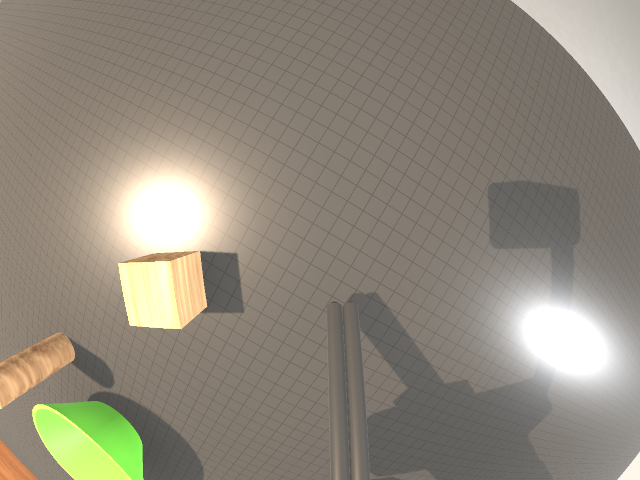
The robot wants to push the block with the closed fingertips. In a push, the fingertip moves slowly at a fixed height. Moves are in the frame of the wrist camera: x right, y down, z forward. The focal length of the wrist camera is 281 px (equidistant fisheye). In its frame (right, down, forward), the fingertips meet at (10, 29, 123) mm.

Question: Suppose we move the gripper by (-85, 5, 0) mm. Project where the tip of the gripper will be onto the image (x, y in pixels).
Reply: (168, 309)

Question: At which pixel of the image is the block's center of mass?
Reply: (164, 287)

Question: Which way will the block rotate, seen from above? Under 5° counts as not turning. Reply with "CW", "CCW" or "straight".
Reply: CW
